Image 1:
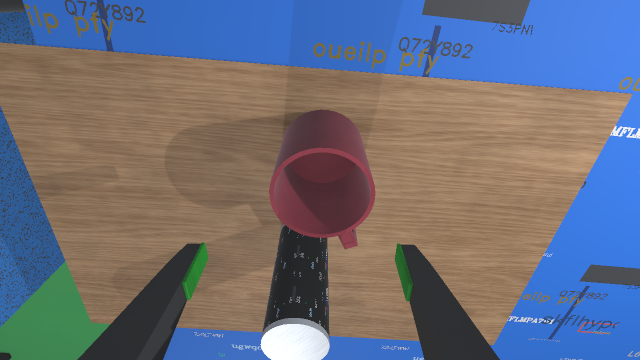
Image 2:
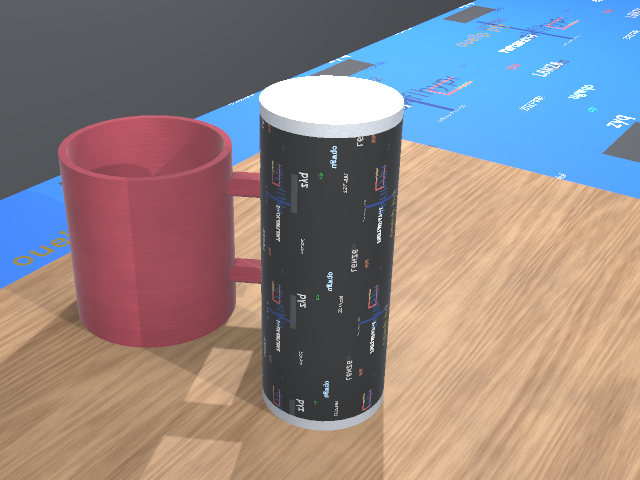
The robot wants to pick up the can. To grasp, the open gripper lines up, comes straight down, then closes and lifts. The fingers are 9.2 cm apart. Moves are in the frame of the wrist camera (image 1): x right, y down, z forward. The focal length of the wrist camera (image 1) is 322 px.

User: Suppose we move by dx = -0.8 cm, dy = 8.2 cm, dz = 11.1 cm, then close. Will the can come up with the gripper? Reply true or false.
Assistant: true

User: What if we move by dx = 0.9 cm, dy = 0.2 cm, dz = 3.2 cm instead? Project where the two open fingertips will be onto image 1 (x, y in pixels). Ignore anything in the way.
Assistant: (241, 241) and (397, 242)

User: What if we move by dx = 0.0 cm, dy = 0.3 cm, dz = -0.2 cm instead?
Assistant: (205, 256) and (396, 257)

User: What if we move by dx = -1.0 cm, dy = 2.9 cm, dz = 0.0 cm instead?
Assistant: (187, 309) and (376, 311)

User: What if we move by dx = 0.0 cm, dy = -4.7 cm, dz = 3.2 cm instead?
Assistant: (226, 157) and (382, 158)
